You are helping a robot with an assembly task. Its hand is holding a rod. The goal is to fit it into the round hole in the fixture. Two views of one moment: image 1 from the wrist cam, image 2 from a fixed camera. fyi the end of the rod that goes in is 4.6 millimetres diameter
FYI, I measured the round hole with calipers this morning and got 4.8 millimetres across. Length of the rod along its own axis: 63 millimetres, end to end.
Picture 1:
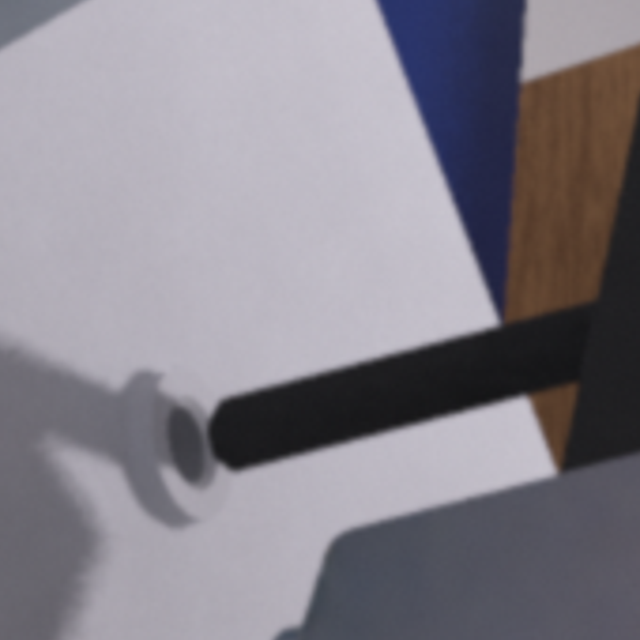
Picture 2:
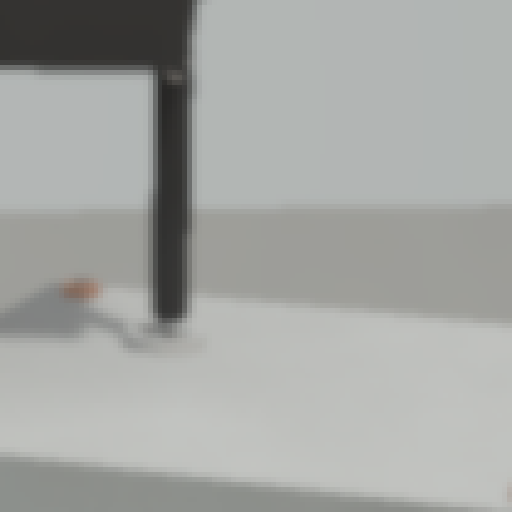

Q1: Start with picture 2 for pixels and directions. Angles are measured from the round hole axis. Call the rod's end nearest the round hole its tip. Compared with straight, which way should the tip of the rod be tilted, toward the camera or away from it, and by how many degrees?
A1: Toward the camera, 4°

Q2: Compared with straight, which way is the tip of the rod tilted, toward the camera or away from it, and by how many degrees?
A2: Away from the camera, 4°
